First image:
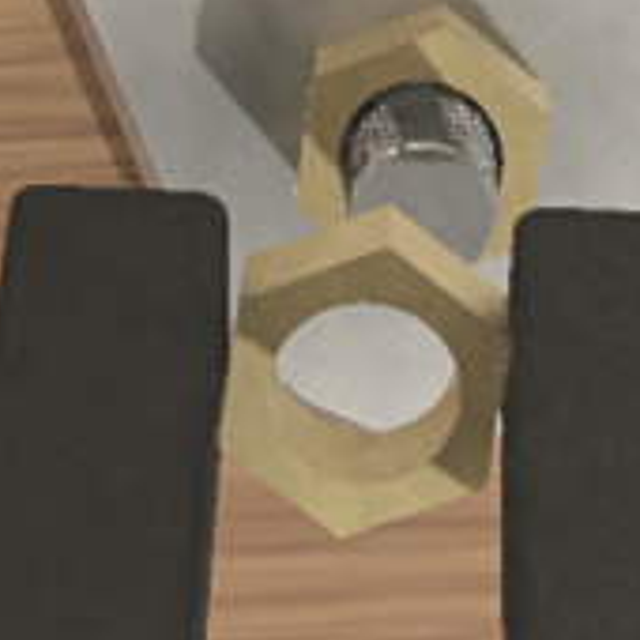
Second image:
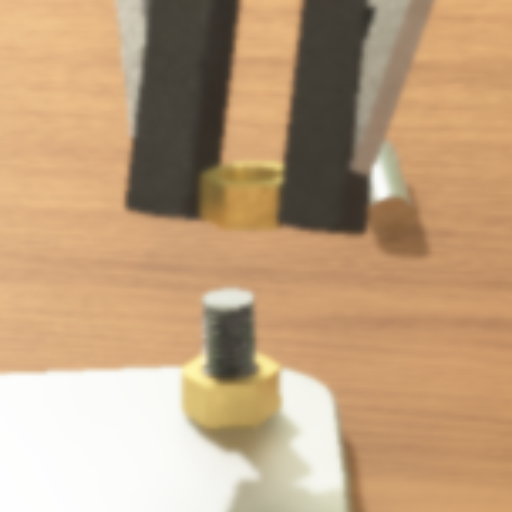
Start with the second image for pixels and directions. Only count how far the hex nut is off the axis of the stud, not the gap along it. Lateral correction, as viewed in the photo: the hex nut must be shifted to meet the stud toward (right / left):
Left
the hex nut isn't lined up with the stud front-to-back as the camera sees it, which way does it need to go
forward, toward the camera
